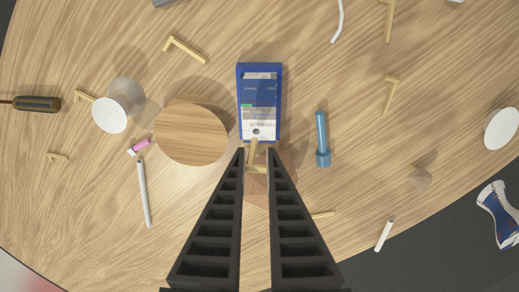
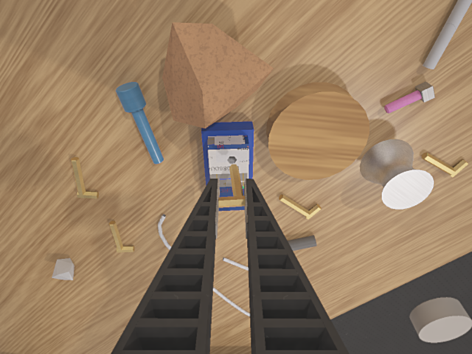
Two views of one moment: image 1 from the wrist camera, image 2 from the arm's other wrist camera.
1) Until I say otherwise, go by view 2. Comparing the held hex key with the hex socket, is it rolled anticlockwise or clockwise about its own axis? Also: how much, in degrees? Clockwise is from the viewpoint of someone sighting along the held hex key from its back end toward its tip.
Hard to tell from this view: probably between 26° clockwise and 6° anticlockwise. I'd look again from closer, or from another side.
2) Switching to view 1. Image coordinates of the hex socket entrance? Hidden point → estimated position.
[256, 131]
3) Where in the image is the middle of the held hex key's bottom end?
[254, 139]
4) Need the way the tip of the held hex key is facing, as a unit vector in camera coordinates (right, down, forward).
[0.09, -0.60, 0.79]
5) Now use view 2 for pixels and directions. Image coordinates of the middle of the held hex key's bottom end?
[233, 167]
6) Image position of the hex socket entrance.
[232, 160]
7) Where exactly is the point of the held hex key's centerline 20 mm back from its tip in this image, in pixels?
[236, 186]
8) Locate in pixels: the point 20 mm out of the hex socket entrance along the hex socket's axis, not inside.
[233, 178]
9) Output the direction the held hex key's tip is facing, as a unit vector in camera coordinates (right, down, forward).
[-0.10, -0.59, 0.80]
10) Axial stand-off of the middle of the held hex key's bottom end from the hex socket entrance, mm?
9.6 mm
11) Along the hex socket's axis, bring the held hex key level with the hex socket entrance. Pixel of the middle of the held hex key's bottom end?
[233, 158]
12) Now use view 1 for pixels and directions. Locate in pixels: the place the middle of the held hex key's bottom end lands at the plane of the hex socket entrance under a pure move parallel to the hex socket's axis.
[255, 132]
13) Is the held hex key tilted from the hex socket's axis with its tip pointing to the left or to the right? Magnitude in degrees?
3° right
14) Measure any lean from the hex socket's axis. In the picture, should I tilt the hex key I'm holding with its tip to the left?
Yes
